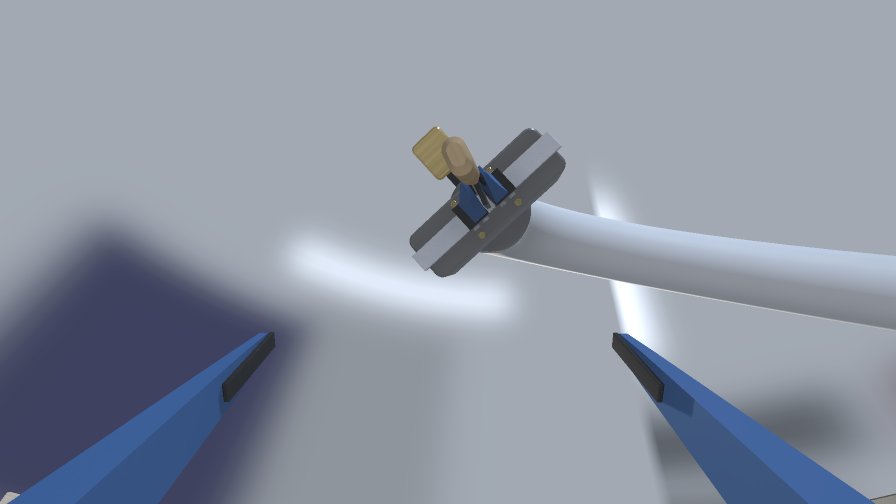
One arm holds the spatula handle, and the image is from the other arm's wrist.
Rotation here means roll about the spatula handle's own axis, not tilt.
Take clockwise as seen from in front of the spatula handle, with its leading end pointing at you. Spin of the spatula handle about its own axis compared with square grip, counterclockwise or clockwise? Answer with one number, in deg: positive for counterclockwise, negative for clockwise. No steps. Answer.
-17

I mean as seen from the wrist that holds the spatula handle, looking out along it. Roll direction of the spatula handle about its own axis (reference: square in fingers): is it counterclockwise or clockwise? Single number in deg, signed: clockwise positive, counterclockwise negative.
-17

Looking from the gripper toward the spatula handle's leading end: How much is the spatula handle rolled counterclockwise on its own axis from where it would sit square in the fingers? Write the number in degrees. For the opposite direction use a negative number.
17
